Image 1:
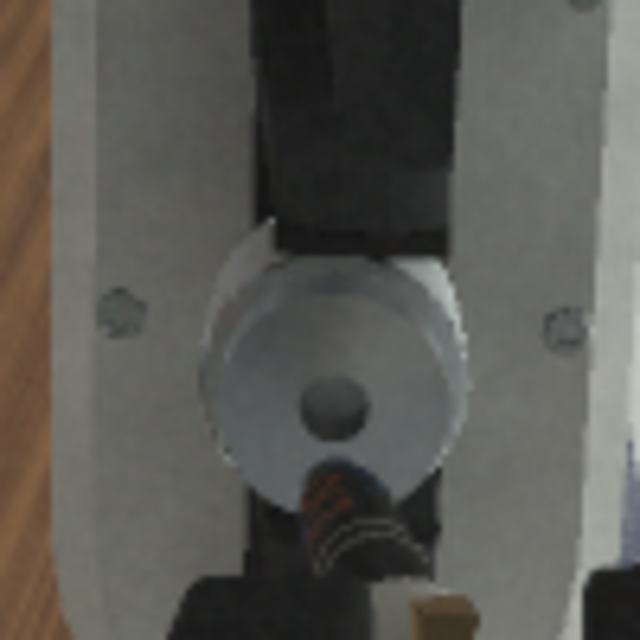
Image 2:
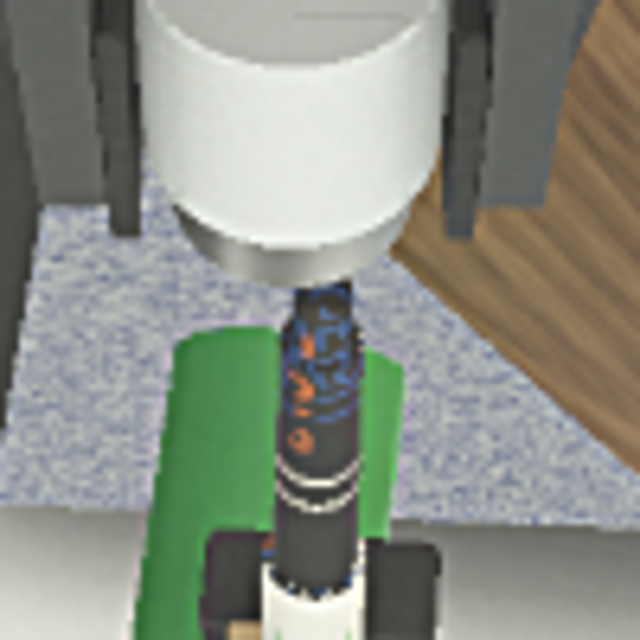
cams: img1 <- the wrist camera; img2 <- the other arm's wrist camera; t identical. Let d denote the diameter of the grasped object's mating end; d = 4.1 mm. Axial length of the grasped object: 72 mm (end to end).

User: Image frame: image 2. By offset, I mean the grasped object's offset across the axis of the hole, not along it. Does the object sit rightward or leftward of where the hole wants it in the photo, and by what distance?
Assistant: Rightward, 2.1 mm
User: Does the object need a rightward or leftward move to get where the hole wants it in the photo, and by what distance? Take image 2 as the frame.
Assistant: Leftward, 2.1 mm
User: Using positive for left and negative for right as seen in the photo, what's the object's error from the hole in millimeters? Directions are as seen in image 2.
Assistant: -2.1 mm
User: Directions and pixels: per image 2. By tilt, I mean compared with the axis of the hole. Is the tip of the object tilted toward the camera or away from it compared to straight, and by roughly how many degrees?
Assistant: Away from the camera, 6.3°
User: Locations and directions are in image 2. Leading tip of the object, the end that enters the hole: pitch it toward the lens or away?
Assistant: Toward the lens
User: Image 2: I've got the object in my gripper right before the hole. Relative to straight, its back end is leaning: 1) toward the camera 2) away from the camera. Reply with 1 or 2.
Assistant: 1
